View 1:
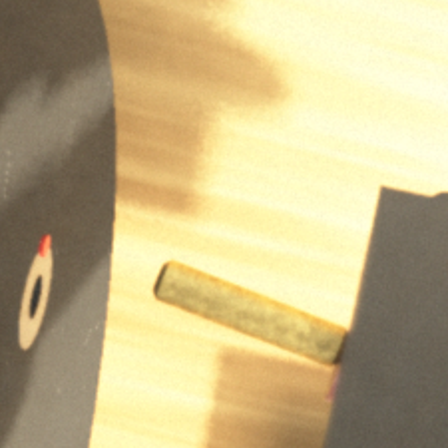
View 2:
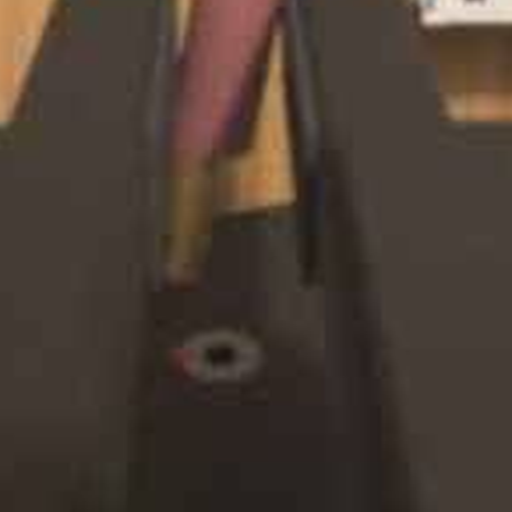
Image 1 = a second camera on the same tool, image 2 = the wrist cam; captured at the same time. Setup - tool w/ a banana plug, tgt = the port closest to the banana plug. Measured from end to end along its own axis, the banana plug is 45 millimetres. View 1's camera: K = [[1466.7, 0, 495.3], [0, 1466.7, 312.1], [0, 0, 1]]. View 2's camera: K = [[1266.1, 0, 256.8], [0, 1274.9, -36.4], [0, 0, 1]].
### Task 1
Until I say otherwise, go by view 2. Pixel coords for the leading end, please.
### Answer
[183, 277]
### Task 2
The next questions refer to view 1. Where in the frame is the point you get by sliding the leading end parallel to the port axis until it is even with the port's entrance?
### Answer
[41, 253]
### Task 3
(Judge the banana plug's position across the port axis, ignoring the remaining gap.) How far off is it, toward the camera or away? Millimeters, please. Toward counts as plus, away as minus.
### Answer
+1 mm
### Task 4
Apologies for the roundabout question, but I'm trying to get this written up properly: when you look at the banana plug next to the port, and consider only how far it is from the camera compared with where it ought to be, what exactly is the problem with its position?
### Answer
It's too close to the camera
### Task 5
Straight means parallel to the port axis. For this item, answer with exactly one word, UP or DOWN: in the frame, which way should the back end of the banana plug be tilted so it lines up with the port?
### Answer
UP
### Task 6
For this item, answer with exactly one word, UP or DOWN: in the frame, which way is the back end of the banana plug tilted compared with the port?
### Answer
DOWN
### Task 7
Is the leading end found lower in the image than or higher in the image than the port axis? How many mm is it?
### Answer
higher, 4 mm
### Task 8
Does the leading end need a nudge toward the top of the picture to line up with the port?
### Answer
no
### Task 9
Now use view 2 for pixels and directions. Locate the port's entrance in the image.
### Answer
[220, 355]
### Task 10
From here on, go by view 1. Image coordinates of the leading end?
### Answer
[158, 277]
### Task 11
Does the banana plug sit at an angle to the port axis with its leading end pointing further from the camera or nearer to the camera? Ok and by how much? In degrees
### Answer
nearer, 4°
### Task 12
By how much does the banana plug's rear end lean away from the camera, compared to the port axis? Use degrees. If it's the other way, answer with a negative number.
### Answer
+4
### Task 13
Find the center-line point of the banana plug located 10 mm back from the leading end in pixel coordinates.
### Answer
[262, 317]
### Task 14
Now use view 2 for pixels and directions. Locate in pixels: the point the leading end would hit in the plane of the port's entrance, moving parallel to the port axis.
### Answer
[185, 355]
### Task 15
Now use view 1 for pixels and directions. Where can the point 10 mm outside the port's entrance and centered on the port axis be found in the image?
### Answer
[145, 318]
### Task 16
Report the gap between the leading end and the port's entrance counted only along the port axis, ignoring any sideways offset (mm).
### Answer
10 mm
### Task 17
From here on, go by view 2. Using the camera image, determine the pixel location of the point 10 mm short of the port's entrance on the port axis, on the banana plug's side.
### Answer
[219, 281]
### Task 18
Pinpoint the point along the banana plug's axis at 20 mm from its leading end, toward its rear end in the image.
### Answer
[213, 121]
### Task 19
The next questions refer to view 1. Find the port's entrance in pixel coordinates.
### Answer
[35, 296]
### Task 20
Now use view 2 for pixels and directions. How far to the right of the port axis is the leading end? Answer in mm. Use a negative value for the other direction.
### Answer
-4
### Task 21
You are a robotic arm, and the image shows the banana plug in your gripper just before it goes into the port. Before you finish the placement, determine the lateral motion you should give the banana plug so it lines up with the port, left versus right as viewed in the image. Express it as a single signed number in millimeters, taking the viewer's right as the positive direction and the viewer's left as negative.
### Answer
+4 mm
